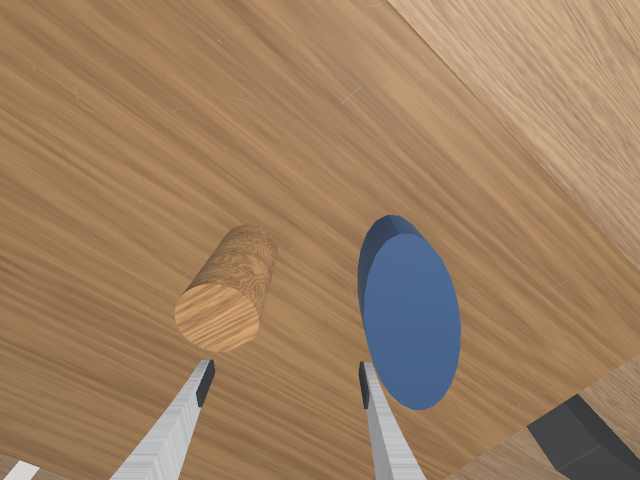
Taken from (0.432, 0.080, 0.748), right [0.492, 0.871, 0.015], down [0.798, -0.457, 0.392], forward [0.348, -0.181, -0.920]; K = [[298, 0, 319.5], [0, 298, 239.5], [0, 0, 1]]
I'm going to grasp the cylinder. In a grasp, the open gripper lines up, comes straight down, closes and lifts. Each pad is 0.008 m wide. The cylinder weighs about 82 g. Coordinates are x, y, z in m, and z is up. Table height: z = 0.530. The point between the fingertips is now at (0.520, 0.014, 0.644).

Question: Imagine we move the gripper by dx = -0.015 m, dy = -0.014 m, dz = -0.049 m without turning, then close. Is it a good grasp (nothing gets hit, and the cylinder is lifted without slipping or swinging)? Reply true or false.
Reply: false

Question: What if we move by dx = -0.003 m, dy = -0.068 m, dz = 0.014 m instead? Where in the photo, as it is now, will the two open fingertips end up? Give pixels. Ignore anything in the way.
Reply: (80, 441) and (228, 442)

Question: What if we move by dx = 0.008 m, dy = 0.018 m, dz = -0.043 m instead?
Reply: (269, 307) and (382, 309)

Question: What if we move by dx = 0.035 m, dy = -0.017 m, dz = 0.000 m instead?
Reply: (229, 422) and (359, 423)

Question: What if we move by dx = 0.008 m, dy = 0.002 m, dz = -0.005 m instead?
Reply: (232, 366) and (369, 368)

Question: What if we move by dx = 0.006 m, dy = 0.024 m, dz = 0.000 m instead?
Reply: (264, 354) and (410, 356)

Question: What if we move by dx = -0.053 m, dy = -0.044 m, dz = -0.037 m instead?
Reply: (109, 279) and (234, 282)

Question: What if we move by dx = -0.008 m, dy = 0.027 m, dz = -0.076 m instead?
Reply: (275, 254) and (374, 256)
